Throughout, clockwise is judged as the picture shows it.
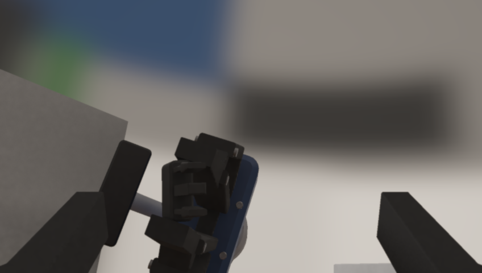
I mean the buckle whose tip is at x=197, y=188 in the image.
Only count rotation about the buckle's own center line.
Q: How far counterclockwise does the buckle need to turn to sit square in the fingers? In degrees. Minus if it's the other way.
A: -22
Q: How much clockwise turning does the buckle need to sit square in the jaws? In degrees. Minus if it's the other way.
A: 22
